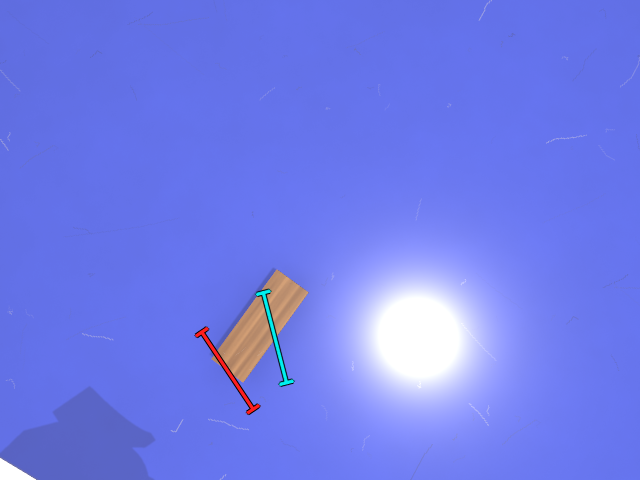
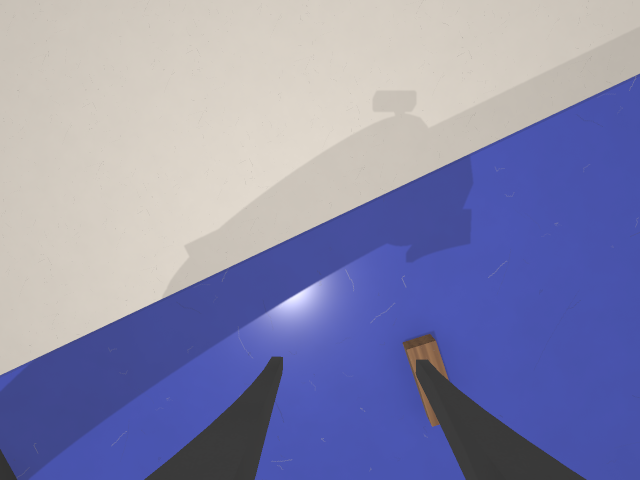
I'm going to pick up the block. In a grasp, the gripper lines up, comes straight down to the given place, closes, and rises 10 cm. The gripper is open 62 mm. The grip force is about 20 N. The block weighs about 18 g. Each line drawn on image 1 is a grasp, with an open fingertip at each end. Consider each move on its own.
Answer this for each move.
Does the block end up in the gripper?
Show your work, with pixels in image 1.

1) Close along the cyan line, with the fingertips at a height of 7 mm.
Open fingertips: (263, 292) and (286, 382)
Way in: a finger hits the block at (259, 293).
Answer: No

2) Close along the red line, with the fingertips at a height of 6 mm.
Open fingertips: (201, 332) and (253, 409)
Way in: clear.
The fingers overlap it by 10 mm from their tips.
They meet a corner or a slope.
That's too steep for friction to hold.
Answer: No
